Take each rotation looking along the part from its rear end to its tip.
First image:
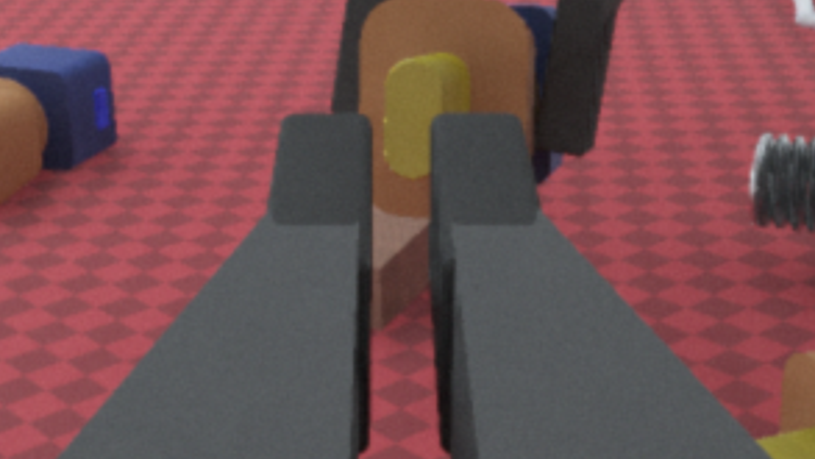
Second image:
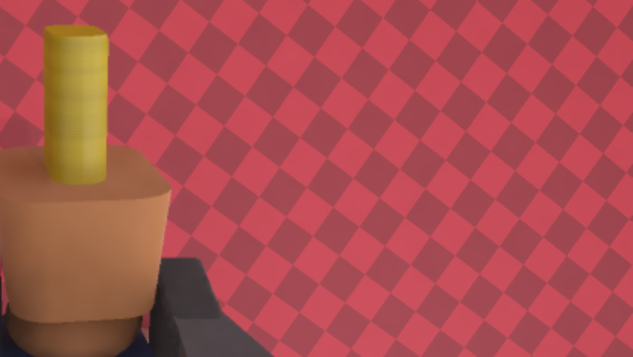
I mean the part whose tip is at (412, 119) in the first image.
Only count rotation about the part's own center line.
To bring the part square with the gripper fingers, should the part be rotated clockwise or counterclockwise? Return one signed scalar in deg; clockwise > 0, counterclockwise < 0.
-8
